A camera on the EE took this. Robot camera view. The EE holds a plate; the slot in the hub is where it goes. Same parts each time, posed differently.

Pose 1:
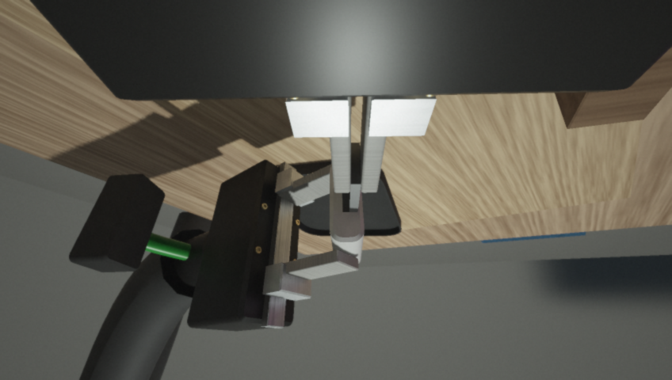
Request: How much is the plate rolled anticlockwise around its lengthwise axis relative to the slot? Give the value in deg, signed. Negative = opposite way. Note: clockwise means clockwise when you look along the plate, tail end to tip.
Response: -2
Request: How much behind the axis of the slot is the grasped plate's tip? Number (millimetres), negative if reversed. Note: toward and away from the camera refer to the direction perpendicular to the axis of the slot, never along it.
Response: -0.7
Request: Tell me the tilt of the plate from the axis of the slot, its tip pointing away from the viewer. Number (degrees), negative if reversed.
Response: +6
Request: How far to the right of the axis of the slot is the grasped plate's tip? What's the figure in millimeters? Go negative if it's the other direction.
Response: +3.9
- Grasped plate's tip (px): (353, 194)
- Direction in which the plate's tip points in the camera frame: [0.03, 0.43, 0.90]

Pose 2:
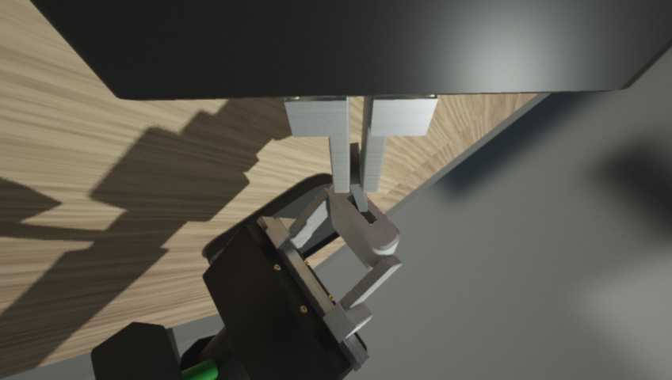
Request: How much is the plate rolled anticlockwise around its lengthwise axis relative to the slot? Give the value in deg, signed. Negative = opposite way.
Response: -38
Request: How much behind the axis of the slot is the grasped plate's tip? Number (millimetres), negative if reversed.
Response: +3.2
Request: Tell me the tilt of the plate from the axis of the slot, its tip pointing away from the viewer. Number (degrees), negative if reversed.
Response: +7
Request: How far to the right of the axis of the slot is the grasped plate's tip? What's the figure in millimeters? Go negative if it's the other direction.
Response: 0.0
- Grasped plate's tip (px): (363, 193)
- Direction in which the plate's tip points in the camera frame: [0.21, 0.42, 0.89]

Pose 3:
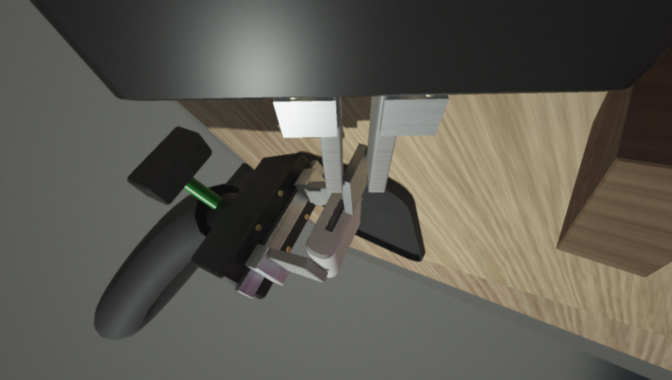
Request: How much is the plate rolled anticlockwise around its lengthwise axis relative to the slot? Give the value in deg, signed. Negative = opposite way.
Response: +1
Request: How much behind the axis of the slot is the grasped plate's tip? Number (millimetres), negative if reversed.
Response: +2.3
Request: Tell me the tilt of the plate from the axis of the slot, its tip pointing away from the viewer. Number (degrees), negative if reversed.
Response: +1
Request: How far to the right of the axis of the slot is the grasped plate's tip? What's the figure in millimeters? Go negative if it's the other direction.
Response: +12.7
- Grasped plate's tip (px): (356, 197)
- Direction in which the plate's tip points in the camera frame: [0.09, 0.49, 0.87]

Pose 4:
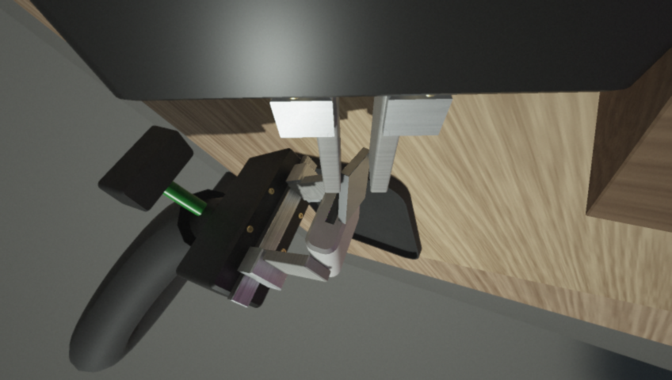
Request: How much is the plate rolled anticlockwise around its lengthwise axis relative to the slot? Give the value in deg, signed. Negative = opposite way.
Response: -12
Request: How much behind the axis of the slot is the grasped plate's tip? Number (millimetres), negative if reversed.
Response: -3.7
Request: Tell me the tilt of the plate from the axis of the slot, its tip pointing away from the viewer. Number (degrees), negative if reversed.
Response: -12
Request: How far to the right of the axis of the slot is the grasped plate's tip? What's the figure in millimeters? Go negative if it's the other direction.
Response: +8.9
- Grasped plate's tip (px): (352, 209)
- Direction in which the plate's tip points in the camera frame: [-0.02, 0.69, 0.72]

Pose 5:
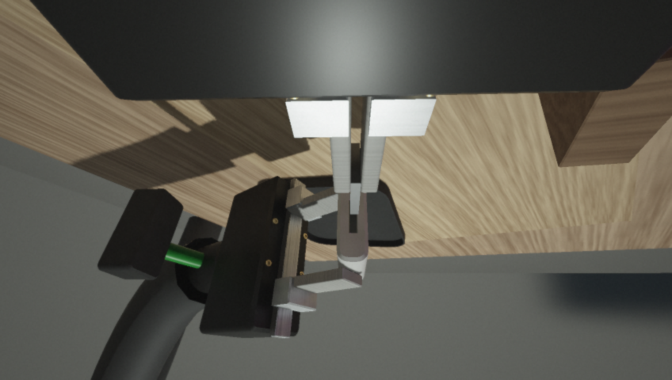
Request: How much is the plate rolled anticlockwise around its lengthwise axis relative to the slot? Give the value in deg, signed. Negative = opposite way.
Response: 0
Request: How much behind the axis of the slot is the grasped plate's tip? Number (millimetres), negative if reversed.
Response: +3.0
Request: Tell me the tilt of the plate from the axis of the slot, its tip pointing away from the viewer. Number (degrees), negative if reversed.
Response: +5
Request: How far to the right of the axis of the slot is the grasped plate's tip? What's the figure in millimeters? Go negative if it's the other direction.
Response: +0.1
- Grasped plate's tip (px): (354, 196)
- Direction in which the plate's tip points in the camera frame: [0.04, 0.47, 0.88]

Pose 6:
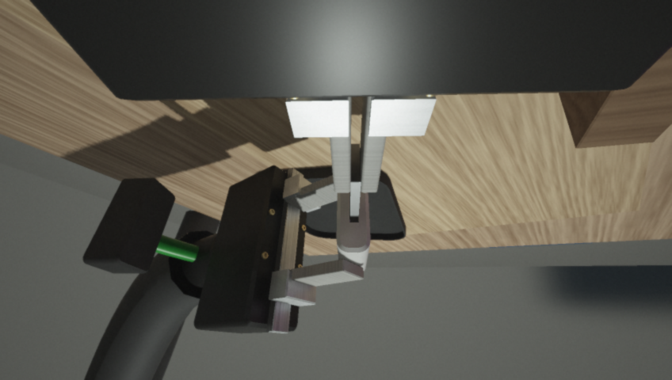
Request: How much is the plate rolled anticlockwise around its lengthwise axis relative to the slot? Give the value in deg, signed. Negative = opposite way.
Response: 0
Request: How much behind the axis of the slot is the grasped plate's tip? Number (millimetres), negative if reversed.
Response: 0.0
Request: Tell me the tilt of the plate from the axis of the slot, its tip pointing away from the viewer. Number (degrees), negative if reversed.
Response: 0
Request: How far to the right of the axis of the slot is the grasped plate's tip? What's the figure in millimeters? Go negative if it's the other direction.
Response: 0.0
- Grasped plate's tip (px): (354, 199)
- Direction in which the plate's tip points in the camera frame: [0.04, 0.52, 0.85]

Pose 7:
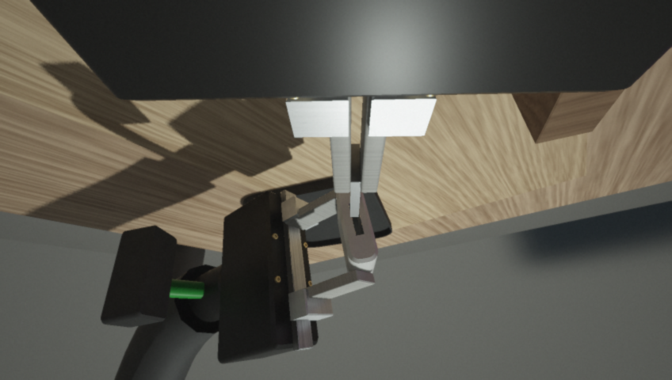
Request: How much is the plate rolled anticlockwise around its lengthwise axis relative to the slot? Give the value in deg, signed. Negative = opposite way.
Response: -11
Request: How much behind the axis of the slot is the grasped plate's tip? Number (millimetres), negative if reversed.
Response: +0.3
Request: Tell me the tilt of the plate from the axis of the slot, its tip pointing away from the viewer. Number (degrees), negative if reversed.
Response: 0
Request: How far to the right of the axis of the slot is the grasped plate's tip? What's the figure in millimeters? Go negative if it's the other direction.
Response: -1.8
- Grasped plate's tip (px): (354, 199)
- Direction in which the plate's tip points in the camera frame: [0.04, 0.52, 0.85]

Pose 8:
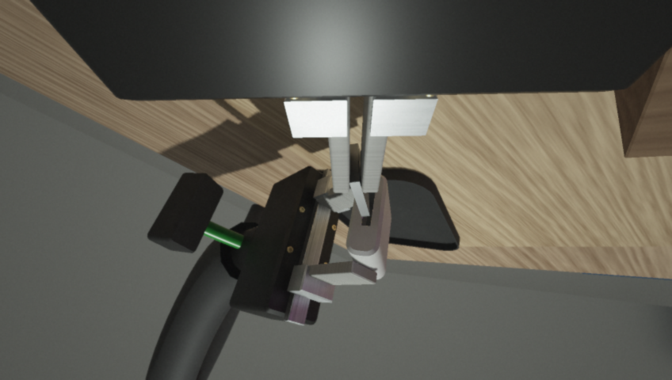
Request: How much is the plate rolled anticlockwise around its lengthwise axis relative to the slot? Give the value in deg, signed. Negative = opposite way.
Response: +10
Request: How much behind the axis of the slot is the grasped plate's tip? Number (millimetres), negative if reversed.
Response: +1.7
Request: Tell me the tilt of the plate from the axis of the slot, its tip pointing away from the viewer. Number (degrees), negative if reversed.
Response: +1
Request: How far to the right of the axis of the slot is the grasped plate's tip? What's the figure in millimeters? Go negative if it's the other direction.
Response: -0.7
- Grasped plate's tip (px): (364, 198)
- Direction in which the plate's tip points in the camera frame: [0.23, 0.51, 0.83]
